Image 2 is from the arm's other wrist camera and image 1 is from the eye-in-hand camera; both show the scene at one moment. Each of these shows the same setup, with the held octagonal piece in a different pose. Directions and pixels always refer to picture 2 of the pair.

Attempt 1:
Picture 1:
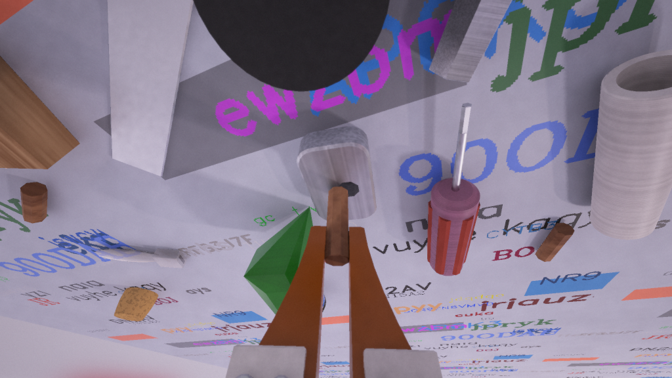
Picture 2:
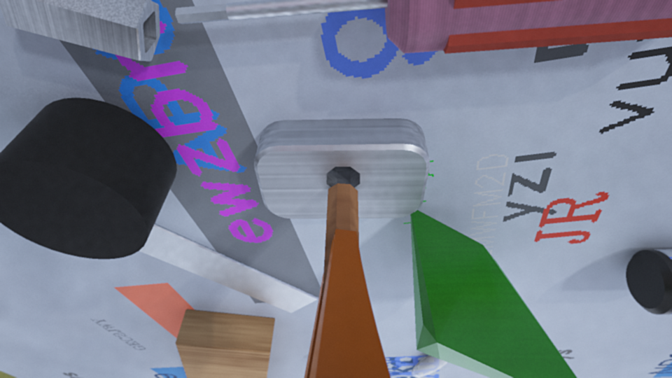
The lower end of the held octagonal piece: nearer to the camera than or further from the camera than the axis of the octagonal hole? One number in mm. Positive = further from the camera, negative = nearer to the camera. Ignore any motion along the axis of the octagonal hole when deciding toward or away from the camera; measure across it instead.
4.2
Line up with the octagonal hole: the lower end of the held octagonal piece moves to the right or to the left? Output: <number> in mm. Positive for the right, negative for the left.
0.1
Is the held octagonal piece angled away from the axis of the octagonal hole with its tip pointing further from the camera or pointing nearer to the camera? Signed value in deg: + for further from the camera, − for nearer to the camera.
0
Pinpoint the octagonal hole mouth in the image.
(343, 179)
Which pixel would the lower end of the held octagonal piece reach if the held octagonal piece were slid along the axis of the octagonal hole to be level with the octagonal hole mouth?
(342, 189)
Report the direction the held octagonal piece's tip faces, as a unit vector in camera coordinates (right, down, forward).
[0.02, -0.73, 0.69]

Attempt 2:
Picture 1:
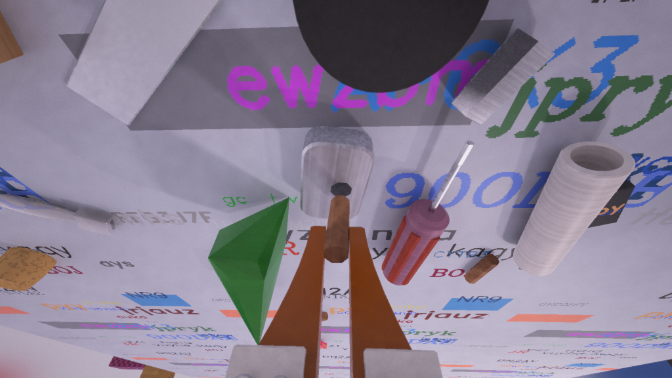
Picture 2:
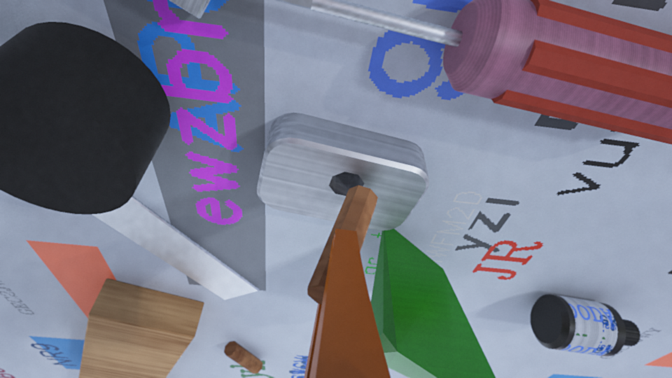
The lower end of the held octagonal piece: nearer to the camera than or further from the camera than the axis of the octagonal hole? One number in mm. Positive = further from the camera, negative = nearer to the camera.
1.2
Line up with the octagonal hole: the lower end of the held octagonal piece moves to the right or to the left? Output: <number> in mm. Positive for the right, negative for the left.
-4.5
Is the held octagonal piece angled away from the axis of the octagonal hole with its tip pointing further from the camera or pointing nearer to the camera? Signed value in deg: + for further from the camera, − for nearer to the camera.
1
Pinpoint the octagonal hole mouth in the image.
(346, 184)
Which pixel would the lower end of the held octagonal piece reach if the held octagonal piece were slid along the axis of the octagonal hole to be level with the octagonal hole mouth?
(362, 187)
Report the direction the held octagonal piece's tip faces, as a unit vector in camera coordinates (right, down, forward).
[0.31, -0.68, 0.66]

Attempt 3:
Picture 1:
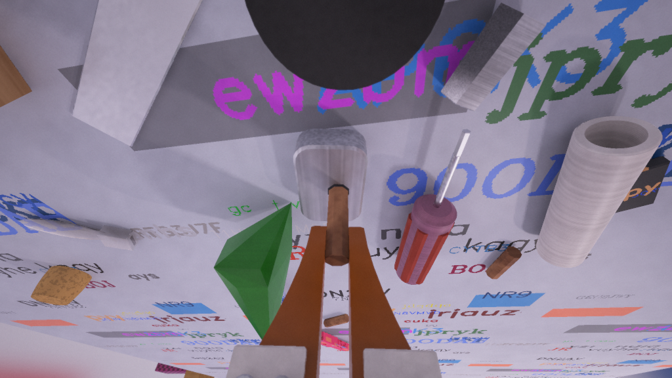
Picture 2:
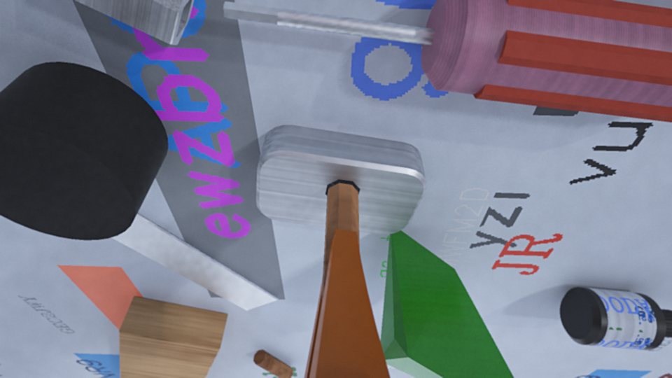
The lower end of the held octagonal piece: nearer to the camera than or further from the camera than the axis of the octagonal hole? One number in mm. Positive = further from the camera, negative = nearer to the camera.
0.0
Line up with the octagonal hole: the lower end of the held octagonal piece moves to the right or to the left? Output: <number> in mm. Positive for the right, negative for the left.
0.0
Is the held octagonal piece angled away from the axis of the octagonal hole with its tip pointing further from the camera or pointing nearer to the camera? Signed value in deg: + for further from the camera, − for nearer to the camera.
0
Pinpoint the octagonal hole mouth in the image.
(342, 191)
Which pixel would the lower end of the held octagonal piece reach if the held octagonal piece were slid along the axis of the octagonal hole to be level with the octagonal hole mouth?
(342, 191)
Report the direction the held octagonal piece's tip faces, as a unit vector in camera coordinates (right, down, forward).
[0.02, -0.73, 0.69]

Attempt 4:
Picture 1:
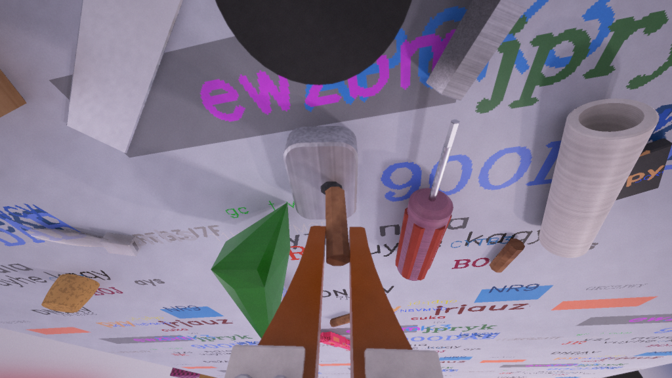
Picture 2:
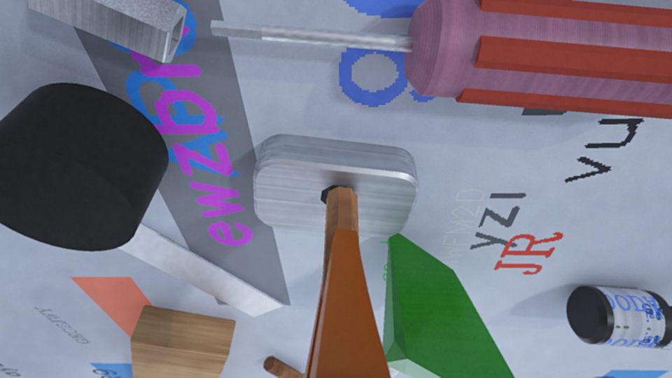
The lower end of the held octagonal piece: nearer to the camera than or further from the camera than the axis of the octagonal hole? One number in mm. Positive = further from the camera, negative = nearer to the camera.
-1.3
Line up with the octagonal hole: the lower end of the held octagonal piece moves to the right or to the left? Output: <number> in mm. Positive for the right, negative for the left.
-1.3
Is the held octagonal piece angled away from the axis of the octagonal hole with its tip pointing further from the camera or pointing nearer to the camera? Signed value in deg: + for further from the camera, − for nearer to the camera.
3
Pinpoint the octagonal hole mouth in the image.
(337, 197)
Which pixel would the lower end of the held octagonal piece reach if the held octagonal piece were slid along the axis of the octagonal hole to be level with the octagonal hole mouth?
(341, 194)
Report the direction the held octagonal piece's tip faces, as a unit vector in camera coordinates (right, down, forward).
[0.02, -0.68, 0.73]

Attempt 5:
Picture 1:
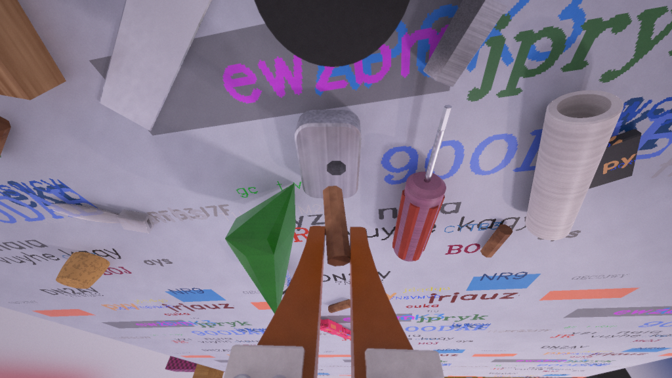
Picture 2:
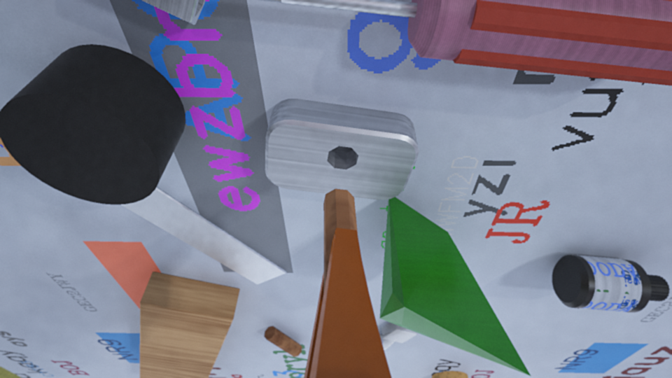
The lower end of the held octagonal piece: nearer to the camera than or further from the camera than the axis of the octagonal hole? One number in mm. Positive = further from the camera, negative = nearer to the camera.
1.2
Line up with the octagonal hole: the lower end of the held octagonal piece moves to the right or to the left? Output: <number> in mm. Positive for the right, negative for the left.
0.9
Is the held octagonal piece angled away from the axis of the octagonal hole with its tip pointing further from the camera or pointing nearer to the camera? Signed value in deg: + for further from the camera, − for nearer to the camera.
6
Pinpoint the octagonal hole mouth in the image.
(342, 158)
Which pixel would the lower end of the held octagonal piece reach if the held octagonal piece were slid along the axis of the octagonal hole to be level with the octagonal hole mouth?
(339, 160)
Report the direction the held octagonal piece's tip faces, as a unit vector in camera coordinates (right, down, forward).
[-0.03, -0.65, 0.76]

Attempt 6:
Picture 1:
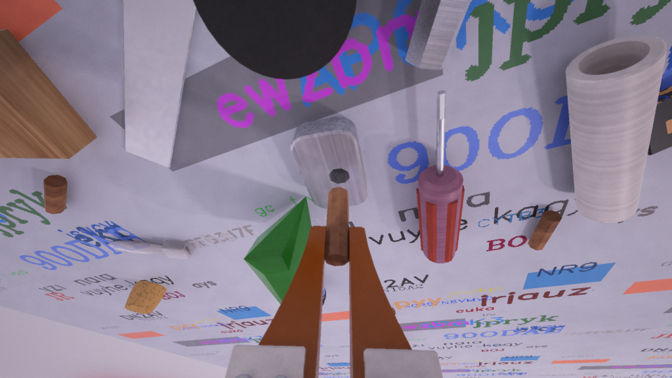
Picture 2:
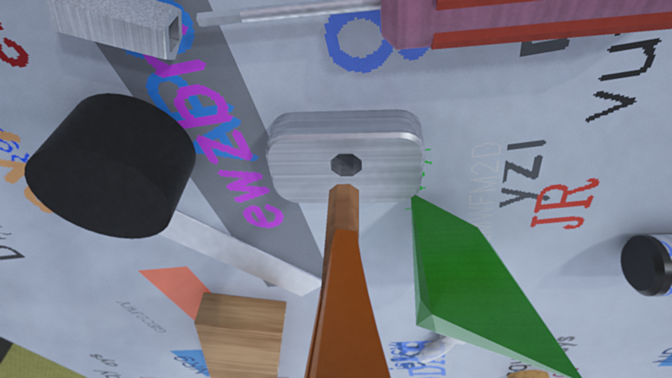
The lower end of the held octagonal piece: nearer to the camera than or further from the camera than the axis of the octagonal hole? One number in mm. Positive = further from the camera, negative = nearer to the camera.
0.0
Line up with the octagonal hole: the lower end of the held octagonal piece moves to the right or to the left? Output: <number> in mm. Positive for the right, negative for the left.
0.2
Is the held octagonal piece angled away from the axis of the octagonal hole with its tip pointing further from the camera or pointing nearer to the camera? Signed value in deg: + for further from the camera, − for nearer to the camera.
1
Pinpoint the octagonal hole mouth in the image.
(346, 165)
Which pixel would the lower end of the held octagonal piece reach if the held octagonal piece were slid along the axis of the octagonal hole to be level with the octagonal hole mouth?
(345, 165)
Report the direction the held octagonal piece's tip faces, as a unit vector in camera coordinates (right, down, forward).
[0.05, -0.72, 0.69]
